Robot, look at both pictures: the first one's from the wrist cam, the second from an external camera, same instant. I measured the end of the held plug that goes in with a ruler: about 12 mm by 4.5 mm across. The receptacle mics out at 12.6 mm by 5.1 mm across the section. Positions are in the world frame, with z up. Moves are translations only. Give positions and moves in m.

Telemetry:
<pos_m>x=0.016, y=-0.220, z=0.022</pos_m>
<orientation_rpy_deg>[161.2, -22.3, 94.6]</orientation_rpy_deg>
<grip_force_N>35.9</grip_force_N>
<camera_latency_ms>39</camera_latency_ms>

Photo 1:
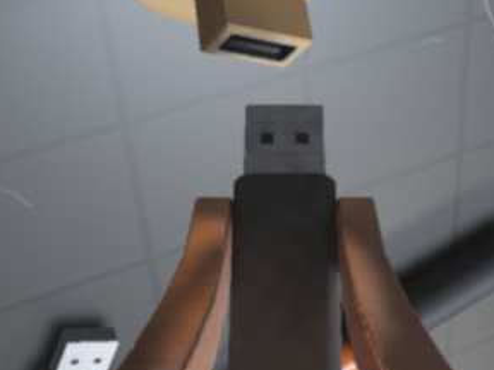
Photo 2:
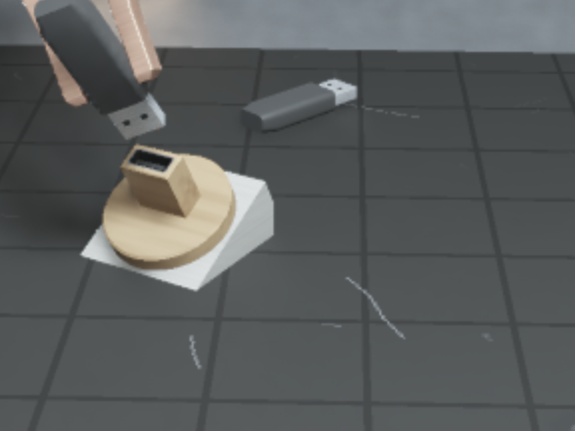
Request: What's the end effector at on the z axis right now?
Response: 0.022
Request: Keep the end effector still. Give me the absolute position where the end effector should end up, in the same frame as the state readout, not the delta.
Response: x=0.016, y=-0.220, z=0.022
